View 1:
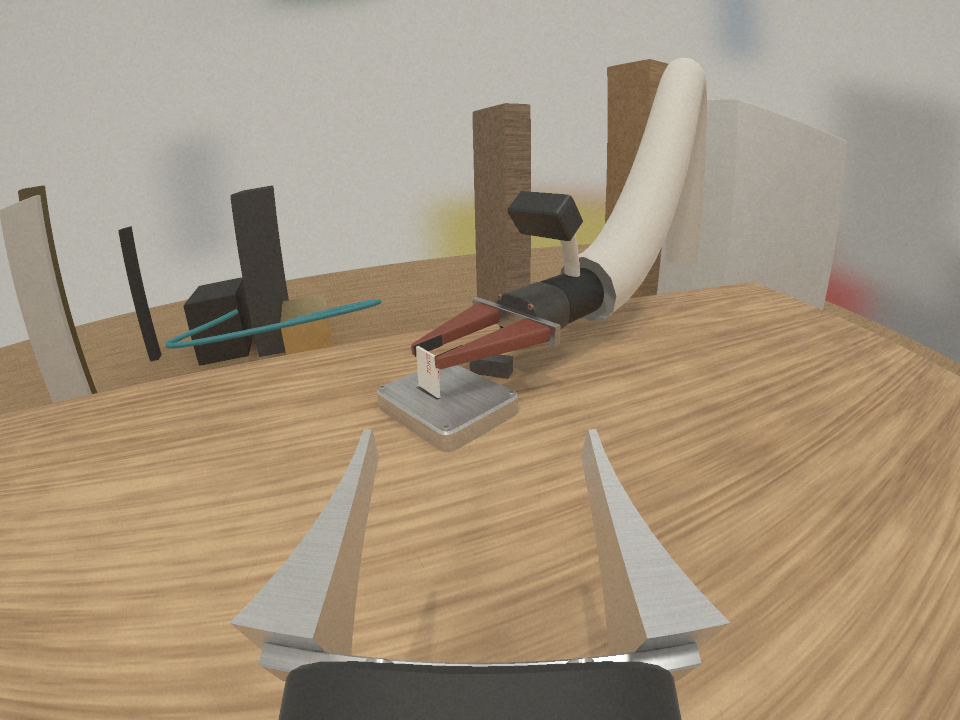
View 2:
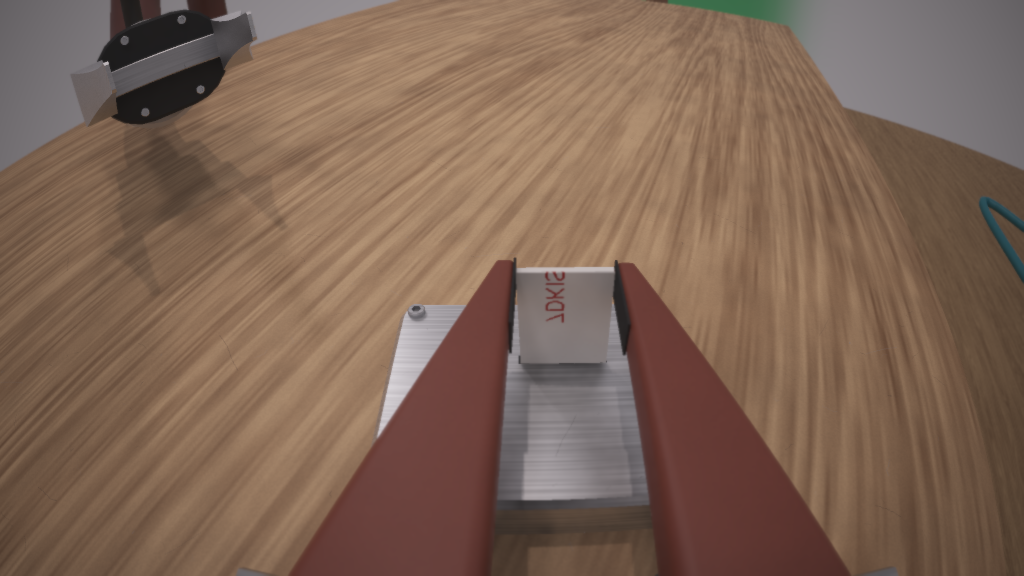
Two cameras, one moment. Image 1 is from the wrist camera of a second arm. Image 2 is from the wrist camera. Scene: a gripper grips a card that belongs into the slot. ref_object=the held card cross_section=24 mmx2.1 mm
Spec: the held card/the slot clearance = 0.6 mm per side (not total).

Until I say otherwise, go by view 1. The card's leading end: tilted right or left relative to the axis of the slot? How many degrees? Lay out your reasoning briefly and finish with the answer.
Leading end at (429,391)
30 mm back along its center line: (427,354)
If it were straight, that would be at (426,353)
The difference has a component of 1.1 px right
At about 1.43 px/mm, that's 1.1 / 1.43 = 0.8 mm
Its top leans asin(0.8 / 30) = 2° that way, so its leading end points left
Answer: 2° left
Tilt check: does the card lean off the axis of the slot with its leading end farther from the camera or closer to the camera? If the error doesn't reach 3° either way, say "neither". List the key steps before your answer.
If it were straight, the card would be seen about 61° from end-on
It's seen about 59° from end-on
Its top leans 61 - 59 = 2° closer to the camera, so its leading end points farther from the camera
Answer: neither
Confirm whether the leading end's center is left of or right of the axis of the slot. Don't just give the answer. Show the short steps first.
Leading end at (429,391), slot at (427,392)
Gap along the axis ≈ 0.6 mm
Pushed straight in, it lands at (429,392)
Its miss has a component of 1.4 px right
Scale that way ≈ 1.37 px/mm
Offset = 1.4 / 1.37 = 1.0 mm
Answer: right
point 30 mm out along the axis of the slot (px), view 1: (424,355)
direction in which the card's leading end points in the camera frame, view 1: [-0.01, 0.89, 0.46]
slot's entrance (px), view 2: (562,359)
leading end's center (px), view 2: (563,360)
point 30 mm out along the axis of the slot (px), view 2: (569,274)
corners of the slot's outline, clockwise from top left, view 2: (518,355), (605,354), (607,362), (518,363)
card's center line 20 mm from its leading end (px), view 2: (564,307)
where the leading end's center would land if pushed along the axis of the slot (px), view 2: (563,362)
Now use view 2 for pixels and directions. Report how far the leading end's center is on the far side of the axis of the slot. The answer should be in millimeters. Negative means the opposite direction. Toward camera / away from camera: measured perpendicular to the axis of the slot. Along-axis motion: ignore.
-1.3
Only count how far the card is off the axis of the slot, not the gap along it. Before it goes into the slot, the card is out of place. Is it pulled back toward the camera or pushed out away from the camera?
Pulled back
